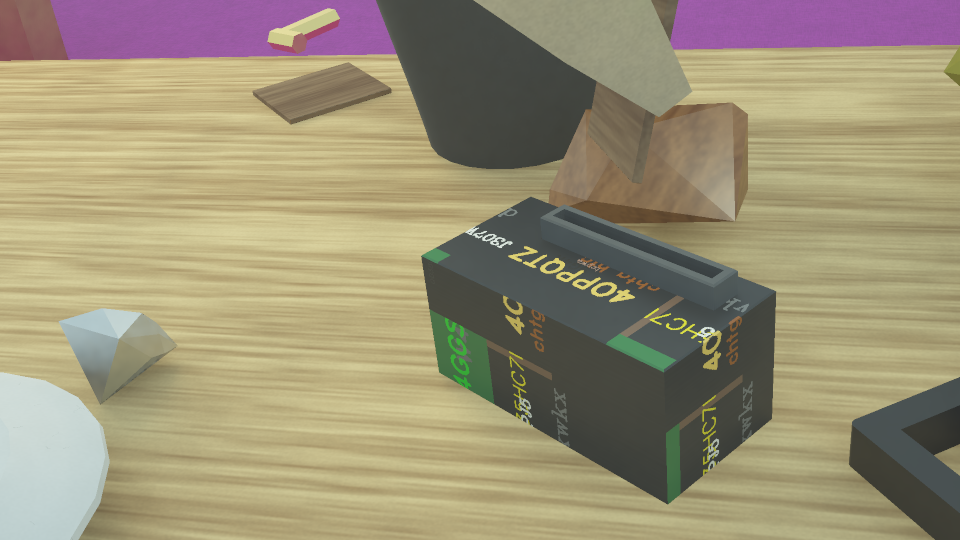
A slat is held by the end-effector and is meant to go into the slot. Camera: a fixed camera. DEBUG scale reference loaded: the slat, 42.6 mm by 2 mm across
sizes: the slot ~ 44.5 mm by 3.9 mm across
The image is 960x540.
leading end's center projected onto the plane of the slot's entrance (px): (616, 235)
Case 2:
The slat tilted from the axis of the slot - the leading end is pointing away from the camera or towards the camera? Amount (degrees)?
14° towards
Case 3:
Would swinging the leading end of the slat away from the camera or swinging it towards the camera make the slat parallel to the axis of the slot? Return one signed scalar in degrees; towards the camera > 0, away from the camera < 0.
-14
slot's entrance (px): (633, 241)
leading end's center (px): (612, 157)
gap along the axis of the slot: 19 mm
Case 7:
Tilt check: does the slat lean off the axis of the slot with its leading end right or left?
left
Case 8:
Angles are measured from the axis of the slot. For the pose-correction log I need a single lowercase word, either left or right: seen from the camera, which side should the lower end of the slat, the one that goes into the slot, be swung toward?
right
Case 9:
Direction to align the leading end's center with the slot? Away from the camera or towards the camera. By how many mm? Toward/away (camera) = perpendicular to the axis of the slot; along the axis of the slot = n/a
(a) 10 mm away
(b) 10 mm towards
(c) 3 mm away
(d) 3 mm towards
d
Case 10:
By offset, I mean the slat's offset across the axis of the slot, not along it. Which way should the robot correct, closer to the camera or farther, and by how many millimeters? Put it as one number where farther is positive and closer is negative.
-3 mm
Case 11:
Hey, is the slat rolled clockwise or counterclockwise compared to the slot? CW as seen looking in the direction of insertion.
clockwise
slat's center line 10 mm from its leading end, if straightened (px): (609, 112)
